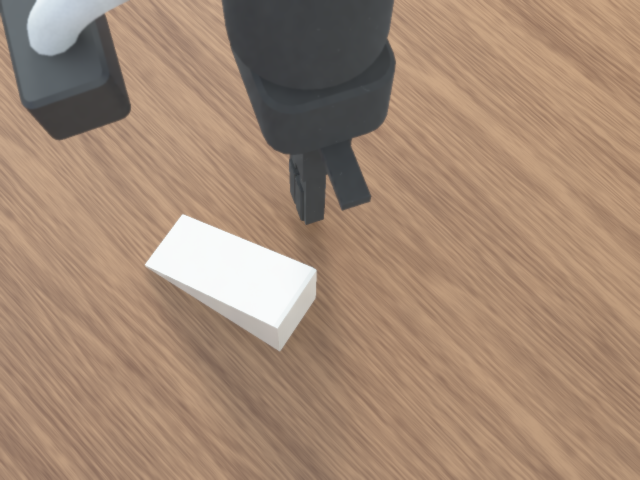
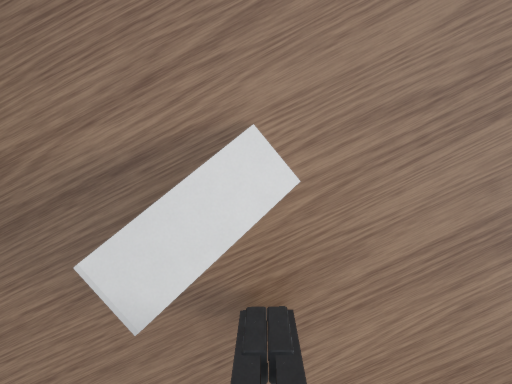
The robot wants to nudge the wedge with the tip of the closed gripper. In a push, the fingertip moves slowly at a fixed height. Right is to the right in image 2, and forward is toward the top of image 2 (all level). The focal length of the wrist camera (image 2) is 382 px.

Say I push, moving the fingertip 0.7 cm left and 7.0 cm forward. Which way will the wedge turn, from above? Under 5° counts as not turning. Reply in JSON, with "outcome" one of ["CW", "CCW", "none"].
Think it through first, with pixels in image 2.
The push goes from [266, 319] to [250, 152].
In image 2, it goes mostly up.
The center of mass is at [182, 232]. Projected to the push's height, it's at [185, 229].
The push's line passes right of the center of mass.
Pushing up, right of the center of mass, turns it counterclockwise.
Answer: {"outcome": "CCW"}
